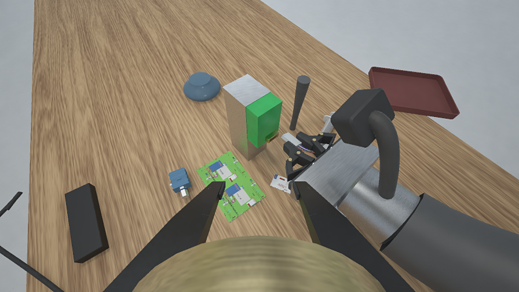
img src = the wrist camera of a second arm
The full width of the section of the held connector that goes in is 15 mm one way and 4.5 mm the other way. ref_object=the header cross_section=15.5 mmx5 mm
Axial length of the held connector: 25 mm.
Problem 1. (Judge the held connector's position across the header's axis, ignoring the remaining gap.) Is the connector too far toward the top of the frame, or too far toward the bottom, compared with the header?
Too far toward the top

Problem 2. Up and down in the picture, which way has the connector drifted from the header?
Up

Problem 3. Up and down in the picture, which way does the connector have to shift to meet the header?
Down
